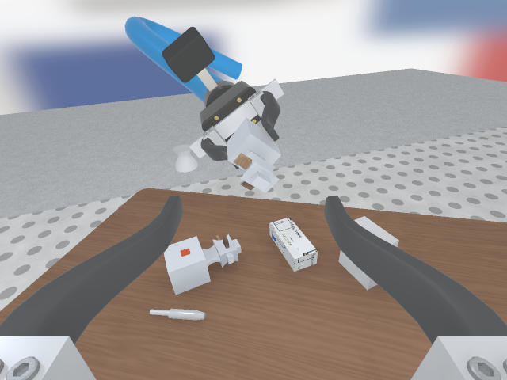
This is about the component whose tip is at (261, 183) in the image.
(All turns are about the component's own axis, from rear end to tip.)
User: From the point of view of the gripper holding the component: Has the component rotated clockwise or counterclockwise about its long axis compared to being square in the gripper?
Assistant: clockwise

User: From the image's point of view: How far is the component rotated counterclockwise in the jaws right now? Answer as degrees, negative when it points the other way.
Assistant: +18

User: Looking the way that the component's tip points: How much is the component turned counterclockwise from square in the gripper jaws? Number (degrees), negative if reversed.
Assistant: -18

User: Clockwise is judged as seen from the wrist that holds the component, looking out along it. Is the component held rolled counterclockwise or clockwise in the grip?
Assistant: clockwise
